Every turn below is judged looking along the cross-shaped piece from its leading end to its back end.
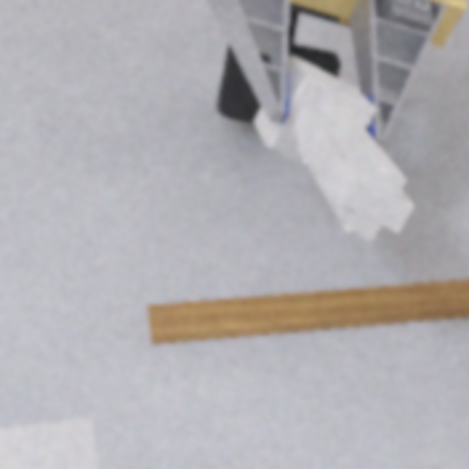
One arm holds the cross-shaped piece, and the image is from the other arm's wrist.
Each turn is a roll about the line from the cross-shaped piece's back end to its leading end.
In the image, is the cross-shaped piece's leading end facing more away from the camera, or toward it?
toward
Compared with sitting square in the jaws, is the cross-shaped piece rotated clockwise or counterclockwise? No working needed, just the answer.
clockwise
